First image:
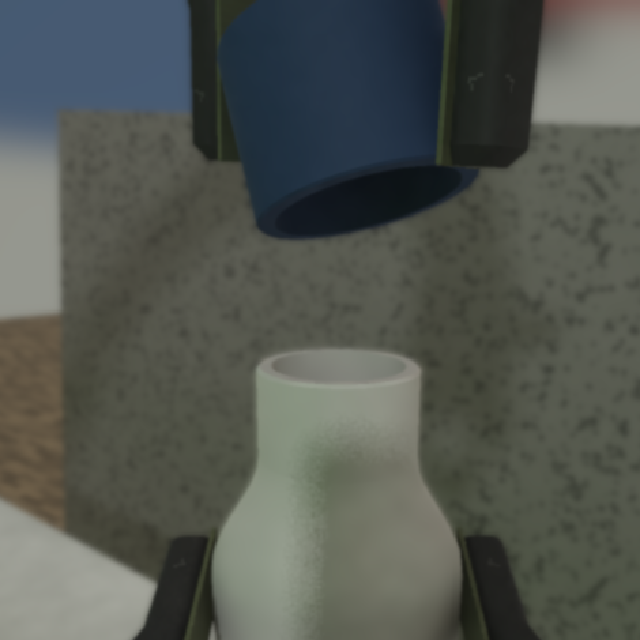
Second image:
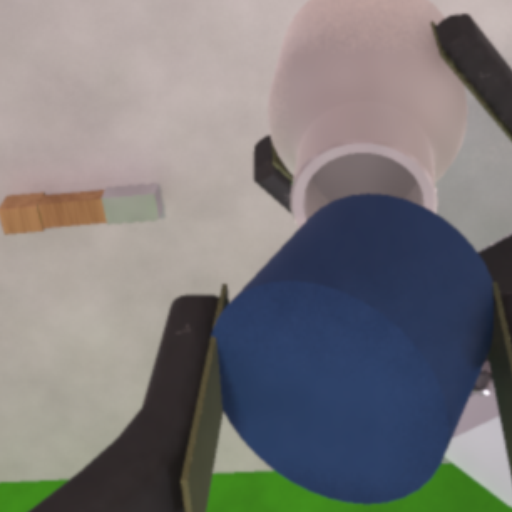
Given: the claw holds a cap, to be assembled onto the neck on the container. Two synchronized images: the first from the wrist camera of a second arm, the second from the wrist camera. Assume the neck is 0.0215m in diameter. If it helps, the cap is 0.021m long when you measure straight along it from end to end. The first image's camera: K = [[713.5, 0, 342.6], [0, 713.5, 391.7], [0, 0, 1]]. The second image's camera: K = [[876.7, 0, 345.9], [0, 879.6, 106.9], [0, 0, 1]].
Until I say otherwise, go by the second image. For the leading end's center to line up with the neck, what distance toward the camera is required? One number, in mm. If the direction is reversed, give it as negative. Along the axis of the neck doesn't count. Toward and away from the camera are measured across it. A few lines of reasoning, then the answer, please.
The second image: leading end at (390, 292), neck at (363, 205)
The first image: leading end at (368, 204), neck at (338, 364)
Let g be the gap along the axis, d the offset away from the second image's camera, and s the offset to the right in the second image
s ≈ 3.8 mm
In the second image it looks 10.6 mm out along the axis: 0.55 g + 0.84 d - 0.02 s = 10.6
In the first image it looks 19.4 mm out along the axis: 0.97 g - 0.18 d - 0.13 s = 19.4
Solving: g = 20.4 mm, d = -0.6 mm
Final answer: -0.6
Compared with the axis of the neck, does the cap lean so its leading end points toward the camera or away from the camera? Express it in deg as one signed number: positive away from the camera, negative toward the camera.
+5
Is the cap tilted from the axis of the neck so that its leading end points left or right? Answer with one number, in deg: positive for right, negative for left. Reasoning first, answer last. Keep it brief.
Leading end at (390, 292)
20 mm back along its center line: (324, 393)
If it were straight, that would be at (391, 416)
The difference has a component of 67.6 px left
At about 9.56 px/mm, that's 67.6 / 9.56 = 7.1 mm
Its rear end leans asin(7.1 / 20) = 21° that way, so its leading end points right
Final answer: +21
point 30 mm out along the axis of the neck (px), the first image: (340, 120)
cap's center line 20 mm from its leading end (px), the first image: (329, 44)
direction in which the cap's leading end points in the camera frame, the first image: [0.23, 0.97, -0.01]
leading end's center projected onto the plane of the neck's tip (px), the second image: (389, 202)
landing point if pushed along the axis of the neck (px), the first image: (365, 368)
